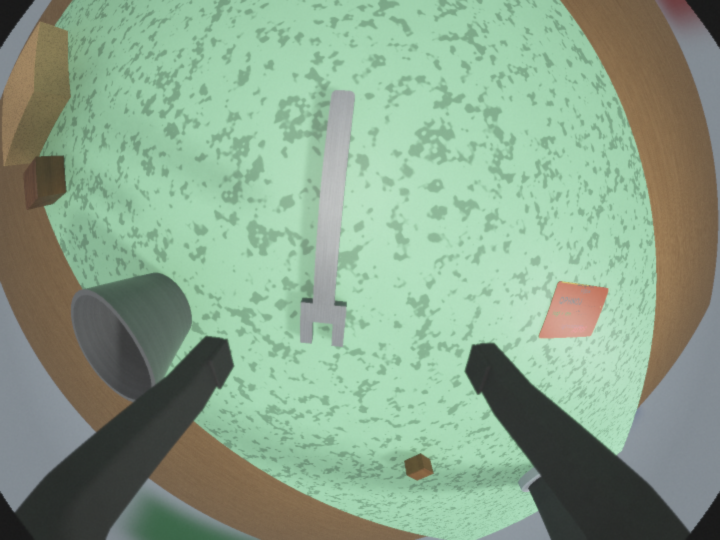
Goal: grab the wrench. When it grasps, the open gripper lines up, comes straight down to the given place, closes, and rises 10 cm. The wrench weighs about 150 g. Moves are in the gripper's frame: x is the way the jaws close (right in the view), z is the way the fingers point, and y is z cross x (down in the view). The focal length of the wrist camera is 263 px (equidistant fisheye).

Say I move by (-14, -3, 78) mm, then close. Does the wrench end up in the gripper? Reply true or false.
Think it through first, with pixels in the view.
Open fingertips: (260, 275) and (400, 279)
Their height above the table: 5 mm
Way in: clear.
The fingers overlap it by 3 mm from their tips.
Width at the pads: 13 mm
Once gripped, the pads press on it head-on.
Weight: about 150 g
Center of mass: (328, 237), 25 mm horizontally from the middle of where it's gripped
The pads can hold that.
Answer: true

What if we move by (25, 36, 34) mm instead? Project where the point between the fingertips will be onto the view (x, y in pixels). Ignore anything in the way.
(395, 375)
